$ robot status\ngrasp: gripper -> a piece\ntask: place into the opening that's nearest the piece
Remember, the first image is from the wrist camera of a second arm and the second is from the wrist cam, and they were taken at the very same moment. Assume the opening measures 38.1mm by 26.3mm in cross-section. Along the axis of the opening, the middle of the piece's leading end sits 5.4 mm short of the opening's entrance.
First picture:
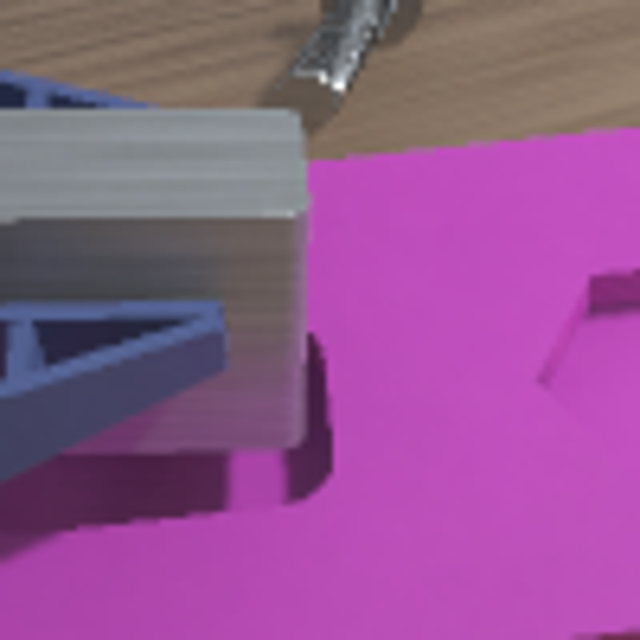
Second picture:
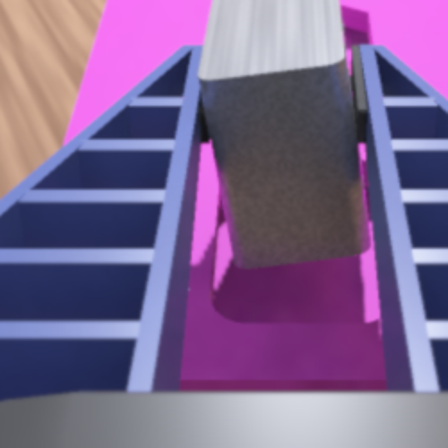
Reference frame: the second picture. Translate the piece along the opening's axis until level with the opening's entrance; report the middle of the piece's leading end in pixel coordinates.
(301, 228)
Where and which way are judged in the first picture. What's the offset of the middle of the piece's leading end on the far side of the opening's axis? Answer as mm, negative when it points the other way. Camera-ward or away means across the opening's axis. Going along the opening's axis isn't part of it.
-0.2
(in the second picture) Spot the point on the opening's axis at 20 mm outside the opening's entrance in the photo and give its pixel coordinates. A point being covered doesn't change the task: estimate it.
(301, 123)
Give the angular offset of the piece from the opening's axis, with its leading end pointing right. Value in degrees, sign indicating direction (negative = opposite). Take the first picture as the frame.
-8.5
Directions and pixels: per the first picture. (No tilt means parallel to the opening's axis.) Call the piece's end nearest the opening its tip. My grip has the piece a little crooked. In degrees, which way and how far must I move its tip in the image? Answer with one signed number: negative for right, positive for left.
-8.5°
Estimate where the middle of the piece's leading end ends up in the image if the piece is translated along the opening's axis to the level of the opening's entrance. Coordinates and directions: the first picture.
(160, 424)
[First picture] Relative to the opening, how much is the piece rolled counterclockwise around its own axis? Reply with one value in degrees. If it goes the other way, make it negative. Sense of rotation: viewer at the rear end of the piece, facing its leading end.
0.0
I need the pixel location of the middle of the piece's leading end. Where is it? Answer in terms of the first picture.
(152, 392)
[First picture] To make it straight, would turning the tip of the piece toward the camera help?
No
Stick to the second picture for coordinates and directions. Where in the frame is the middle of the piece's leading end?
(301, 200)
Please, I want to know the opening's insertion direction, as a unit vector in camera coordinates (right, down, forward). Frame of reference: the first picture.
[0.04, 0.68, 0.73]
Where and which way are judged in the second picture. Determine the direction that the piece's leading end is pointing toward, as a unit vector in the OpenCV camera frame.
[0.15, 0.93, 0.33]
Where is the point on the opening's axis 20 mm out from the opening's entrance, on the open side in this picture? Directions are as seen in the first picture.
(124, 297)
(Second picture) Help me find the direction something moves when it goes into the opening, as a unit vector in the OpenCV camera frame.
[0.00, 0.89, 0.45]
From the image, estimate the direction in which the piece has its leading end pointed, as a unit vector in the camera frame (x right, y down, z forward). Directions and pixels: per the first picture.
[-0.07, 0.79, 0.61]
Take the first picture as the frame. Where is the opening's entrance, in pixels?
(155, 424)
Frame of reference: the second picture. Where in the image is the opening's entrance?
(300, 230)
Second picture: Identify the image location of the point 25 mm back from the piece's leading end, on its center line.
(277, 52)
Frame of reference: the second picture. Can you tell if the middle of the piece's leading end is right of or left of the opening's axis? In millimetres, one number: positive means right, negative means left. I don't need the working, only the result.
0.1
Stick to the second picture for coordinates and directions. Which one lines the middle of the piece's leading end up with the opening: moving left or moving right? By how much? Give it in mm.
Left, 0.1 mm
